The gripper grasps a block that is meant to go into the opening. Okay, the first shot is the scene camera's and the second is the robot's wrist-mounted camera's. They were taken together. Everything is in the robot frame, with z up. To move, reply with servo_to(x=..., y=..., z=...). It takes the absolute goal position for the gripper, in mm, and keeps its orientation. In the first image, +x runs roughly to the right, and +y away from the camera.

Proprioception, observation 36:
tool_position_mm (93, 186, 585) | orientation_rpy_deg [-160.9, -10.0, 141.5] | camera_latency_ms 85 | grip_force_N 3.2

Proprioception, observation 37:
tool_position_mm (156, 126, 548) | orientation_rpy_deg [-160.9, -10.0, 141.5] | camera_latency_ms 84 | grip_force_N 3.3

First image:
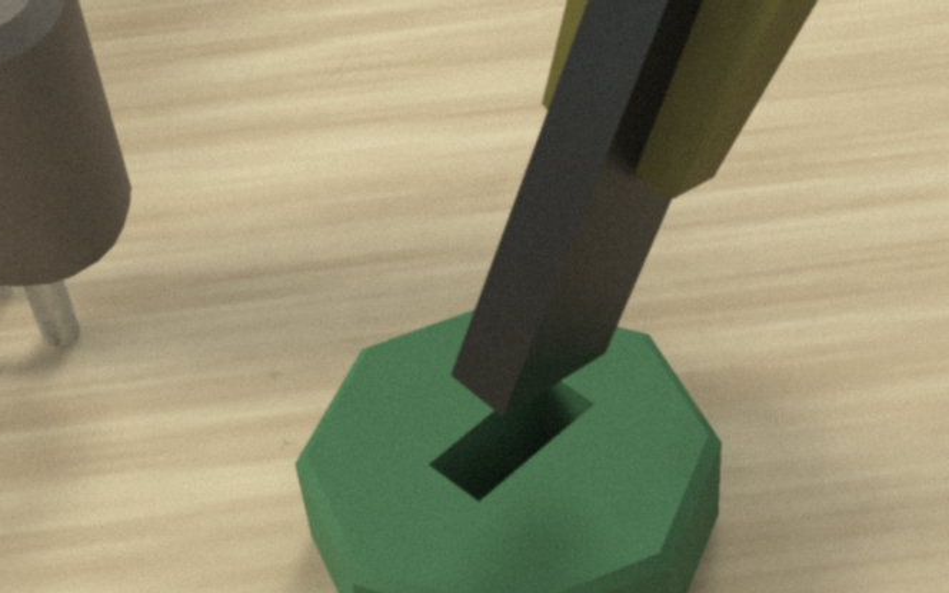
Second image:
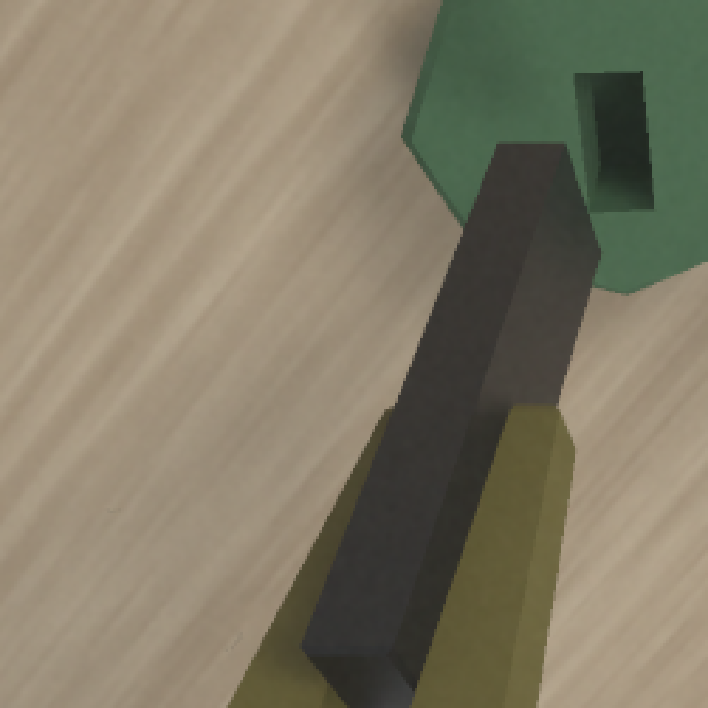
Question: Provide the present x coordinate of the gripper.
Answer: 156 mm
